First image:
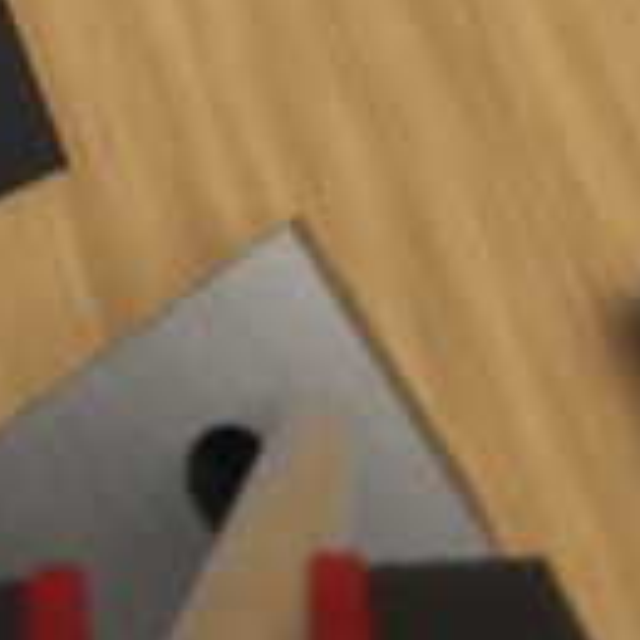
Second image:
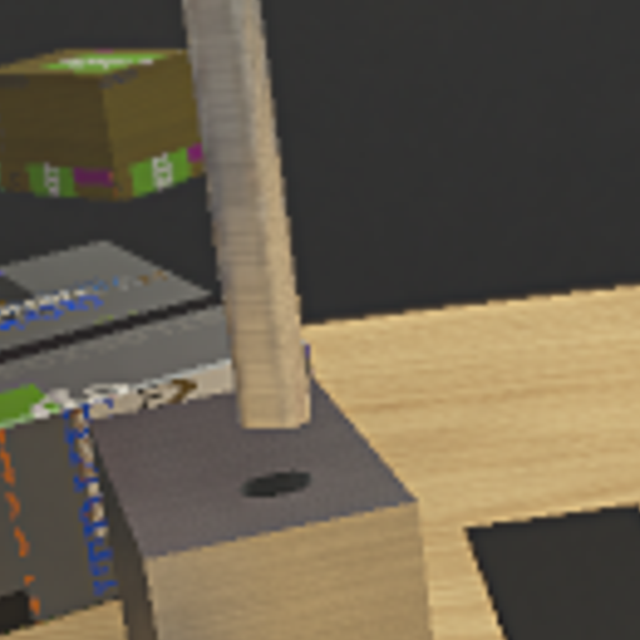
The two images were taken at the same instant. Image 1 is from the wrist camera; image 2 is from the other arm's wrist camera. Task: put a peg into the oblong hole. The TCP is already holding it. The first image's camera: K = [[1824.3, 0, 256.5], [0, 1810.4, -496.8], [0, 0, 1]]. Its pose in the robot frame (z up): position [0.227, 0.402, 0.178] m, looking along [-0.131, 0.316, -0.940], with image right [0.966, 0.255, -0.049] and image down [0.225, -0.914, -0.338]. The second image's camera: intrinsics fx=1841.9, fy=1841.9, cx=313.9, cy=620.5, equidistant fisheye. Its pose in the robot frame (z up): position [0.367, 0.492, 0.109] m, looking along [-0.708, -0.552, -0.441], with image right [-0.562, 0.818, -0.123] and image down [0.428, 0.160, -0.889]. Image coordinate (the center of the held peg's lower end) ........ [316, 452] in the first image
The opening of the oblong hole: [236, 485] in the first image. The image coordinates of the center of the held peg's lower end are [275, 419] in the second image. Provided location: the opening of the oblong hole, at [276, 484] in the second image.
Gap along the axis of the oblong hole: 9.6 mm
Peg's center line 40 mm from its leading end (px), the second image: [224, 25]
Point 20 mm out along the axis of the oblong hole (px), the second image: [250, 304]
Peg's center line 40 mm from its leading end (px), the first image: [274, 593]
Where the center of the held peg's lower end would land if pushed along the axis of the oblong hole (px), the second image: [287, 507]

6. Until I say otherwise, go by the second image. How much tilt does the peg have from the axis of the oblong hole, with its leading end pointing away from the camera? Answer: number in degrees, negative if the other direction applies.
-2
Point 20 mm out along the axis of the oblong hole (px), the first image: [216, 543]
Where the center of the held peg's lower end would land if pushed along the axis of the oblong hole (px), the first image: [319, 430]

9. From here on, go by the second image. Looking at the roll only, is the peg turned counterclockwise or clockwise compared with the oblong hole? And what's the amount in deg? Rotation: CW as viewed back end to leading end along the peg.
Clockwise, 32°

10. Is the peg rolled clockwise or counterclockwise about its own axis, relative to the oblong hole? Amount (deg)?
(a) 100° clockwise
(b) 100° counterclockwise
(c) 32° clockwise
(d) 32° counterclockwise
c

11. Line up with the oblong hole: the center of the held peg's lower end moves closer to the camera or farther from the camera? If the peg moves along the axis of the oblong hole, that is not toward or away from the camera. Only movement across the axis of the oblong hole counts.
Farther
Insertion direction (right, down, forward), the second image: [0.12, 0.89, 0.44]
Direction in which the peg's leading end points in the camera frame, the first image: [0.08, 0.33, 0.94]
